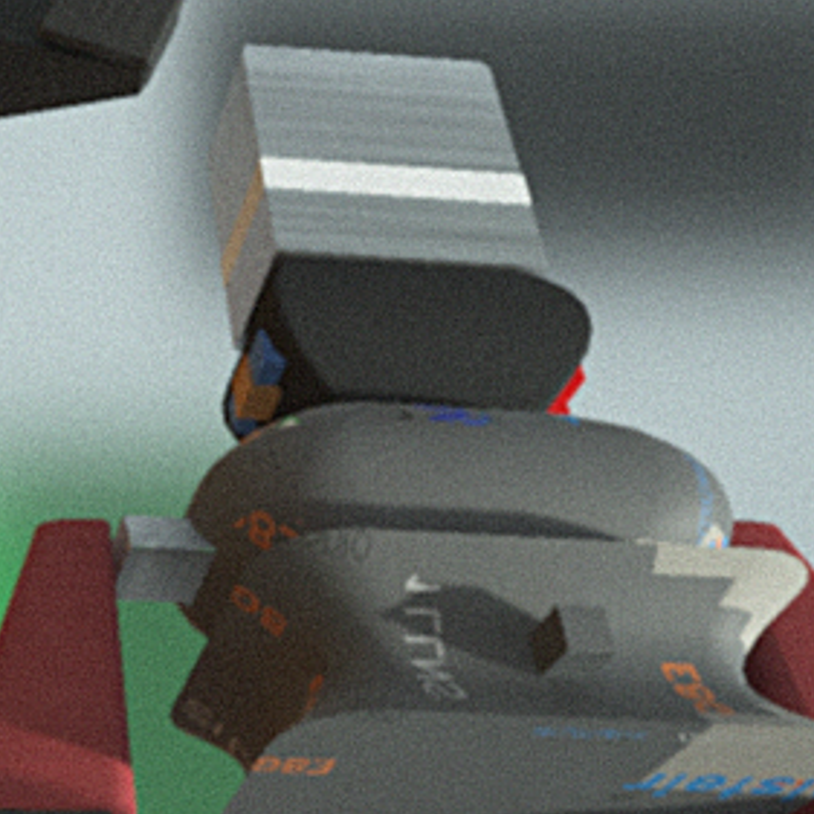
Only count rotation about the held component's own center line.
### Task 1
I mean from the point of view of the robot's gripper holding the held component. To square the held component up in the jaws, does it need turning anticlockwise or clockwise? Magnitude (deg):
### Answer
anticlockwise, 5°
